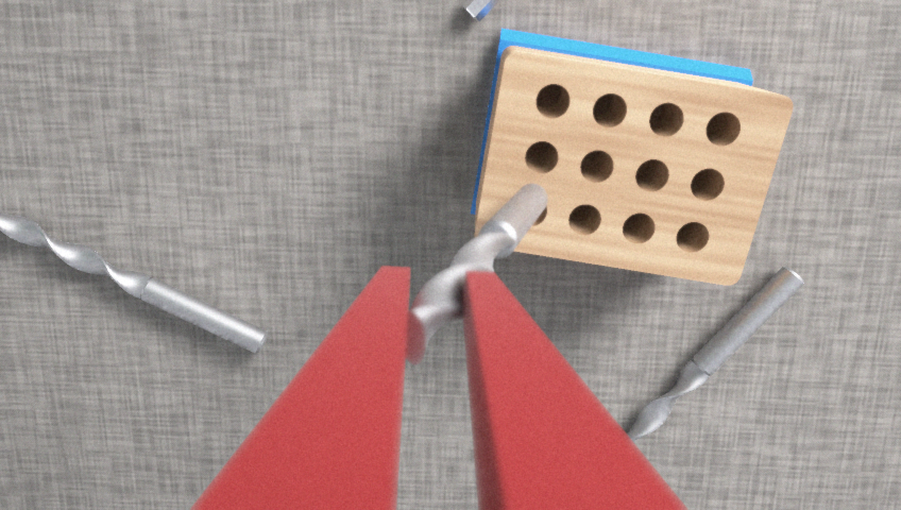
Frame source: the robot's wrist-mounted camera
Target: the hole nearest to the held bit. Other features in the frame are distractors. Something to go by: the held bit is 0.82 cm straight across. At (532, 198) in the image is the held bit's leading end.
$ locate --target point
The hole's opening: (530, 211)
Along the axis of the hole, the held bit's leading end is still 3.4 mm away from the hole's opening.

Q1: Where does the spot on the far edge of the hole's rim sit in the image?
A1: (534, 226)
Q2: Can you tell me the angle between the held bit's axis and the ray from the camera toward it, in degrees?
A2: 16
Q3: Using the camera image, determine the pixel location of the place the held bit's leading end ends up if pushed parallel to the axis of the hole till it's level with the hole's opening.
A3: (531, 195)
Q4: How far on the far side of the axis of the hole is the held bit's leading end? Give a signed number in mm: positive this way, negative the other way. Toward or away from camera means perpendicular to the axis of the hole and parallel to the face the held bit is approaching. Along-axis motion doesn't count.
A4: -4
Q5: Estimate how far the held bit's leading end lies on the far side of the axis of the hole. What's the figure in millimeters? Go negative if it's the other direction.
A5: -4
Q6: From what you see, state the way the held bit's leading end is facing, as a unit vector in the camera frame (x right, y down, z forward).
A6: [0.29, -0.28, 0.92]
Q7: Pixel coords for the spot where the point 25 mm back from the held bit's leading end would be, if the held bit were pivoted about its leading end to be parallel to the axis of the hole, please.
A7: (539, 225)
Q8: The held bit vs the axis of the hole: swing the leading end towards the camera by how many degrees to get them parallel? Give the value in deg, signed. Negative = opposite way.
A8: 6
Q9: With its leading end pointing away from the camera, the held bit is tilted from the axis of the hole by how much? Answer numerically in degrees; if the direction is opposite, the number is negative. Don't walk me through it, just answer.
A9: 6
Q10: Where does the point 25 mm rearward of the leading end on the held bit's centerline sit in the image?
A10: (513, 221)
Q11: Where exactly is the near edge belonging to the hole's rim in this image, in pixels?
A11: (527, 195)
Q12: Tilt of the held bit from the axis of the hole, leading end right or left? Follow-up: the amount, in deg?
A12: 13° right
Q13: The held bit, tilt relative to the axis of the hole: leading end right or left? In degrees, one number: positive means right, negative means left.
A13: 13
